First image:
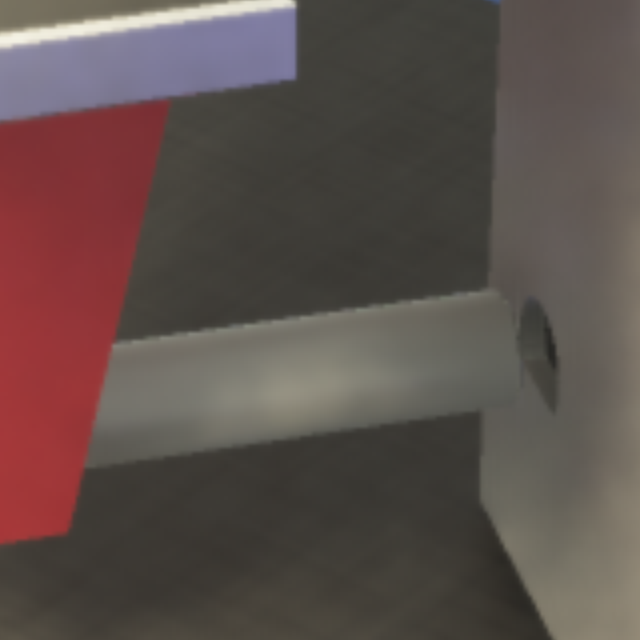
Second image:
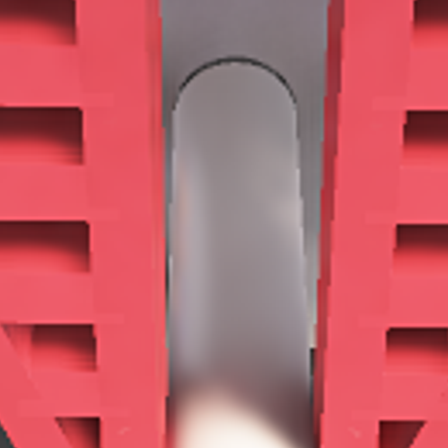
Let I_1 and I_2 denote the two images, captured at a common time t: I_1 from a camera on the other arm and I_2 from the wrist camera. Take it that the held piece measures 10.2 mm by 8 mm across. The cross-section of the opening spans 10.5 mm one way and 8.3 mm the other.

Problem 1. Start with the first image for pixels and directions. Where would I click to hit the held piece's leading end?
(503, 349)
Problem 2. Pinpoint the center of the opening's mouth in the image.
(539, 358)
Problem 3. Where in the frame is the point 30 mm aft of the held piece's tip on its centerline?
(158, 399)
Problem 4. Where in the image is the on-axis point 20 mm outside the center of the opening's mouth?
(310, 393)
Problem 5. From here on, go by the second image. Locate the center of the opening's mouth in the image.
(235, 113)
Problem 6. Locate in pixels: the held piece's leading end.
(235, 116)
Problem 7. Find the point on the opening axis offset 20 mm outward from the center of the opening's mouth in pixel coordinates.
(233, 244)
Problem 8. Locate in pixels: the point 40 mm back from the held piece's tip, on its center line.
(238, 403)
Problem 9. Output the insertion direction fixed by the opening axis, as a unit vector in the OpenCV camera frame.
[0.01, -0.69, 0.72]
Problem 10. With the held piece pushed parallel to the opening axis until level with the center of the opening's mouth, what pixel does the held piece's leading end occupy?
(235, 97)
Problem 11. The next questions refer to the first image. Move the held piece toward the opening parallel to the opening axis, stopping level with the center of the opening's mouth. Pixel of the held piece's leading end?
(540, 343)
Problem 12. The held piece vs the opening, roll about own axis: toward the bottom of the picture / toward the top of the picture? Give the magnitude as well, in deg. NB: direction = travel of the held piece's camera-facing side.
down, 1 degree
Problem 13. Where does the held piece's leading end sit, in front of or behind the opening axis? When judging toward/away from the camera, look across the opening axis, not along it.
in front
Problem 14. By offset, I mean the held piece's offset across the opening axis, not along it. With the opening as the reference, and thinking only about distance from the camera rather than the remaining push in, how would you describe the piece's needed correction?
Further from the camera
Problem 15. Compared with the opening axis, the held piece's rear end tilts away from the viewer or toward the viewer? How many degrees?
toward, 1 degree
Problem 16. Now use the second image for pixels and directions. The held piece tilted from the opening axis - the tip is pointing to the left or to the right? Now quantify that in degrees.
left, 1 degree
